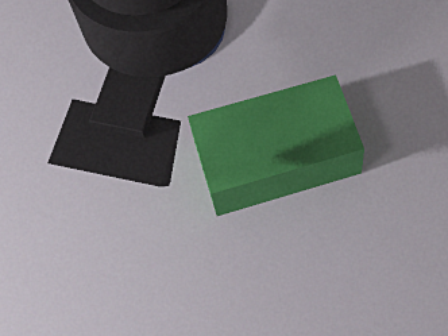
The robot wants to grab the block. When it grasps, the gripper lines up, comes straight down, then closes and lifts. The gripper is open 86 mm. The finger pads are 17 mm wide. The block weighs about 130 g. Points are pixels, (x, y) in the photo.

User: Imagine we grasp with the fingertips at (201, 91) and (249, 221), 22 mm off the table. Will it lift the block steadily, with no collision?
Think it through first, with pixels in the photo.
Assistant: Way in: clear.
The fingers overlap it by 11 mm from their tips.
Width at the pads: 50 mm
Once gripped, the pads press on it head-on.
Weight: about 130 g
Center of mass: (276, 145), 30 mm horizontally from the middle of where it's gripped
The pads can hold that.
Answer: Yes.
